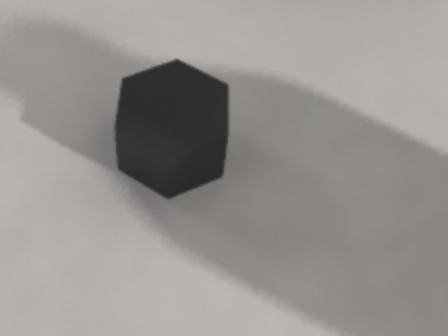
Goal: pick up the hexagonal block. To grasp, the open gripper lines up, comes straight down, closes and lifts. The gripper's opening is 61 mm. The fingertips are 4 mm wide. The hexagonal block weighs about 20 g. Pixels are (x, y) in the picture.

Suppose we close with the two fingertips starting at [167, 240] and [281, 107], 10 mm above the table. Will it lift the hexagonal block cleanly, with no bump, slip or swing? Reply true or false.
false
